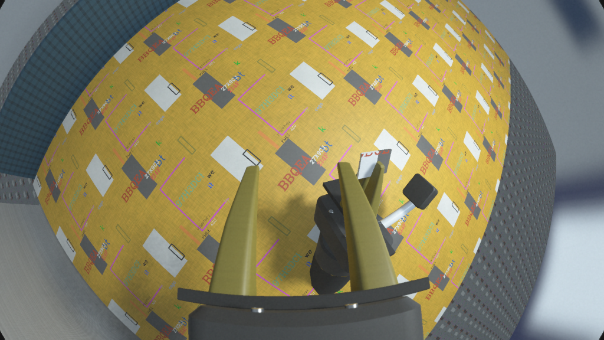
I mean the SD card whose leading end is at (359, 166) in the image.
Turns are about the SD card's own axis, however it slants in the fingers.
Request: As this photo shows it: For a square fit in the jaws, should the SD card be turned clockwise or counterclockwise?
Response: Clockwise
